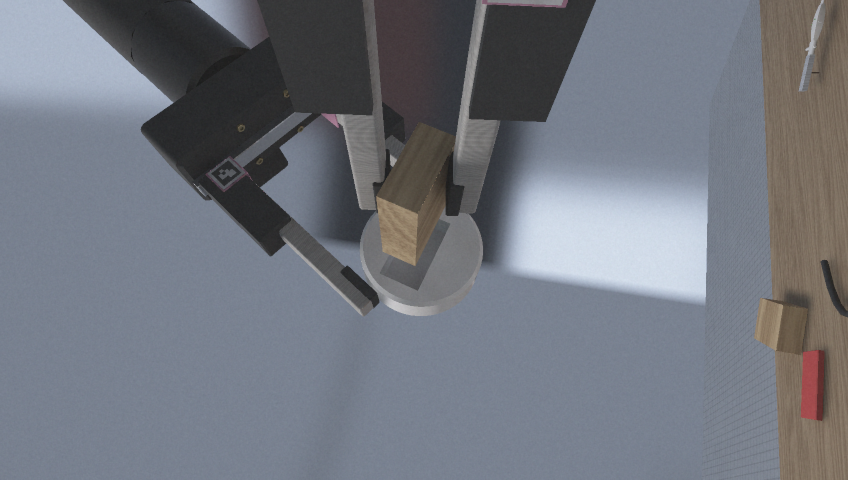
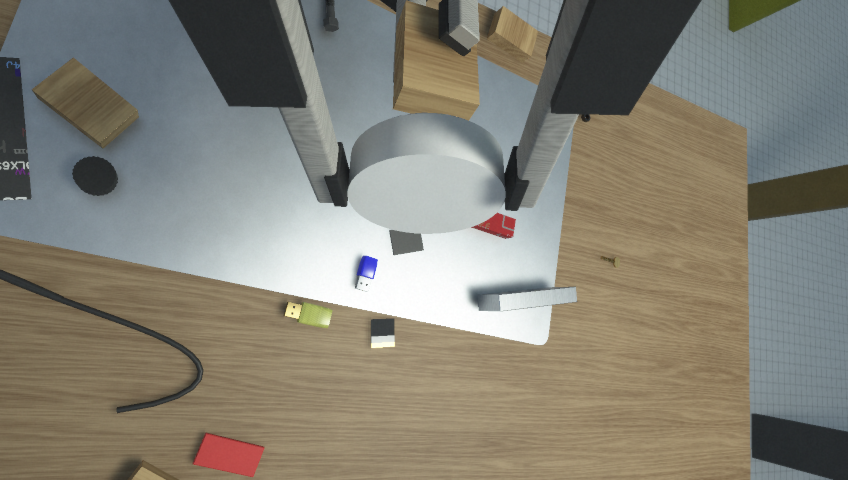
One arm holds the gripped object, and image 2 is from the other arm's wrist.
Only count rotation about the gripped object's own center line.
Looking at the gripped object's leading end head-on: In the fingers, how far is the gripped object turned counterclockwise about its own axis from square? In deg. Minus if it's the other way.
23
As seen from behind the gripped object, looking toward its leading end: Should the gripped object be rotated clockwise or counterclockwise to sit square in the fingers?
counterclockwise
